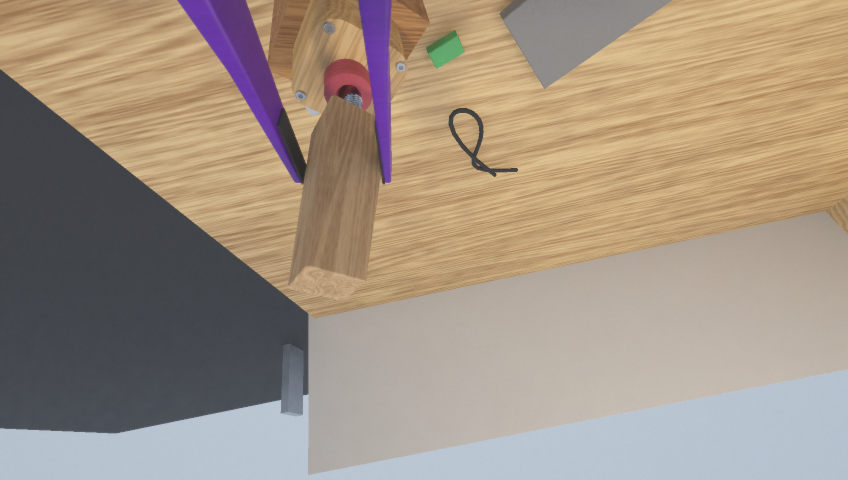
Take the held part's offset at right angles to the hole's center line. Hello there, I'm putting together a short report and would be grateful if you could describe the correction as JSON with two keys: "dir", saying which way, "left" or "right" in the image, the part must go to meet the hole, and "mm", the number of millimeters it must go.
{"dir": "left", "mm": 2.0}

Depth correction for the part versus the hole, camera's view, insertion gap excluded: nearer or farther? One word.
nearer

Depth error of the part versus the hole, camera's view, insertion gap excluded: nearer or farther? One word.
farther

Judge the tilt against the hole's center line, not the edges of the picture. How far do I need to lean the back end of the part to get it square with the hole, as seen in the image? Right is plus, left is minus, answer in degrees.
9°
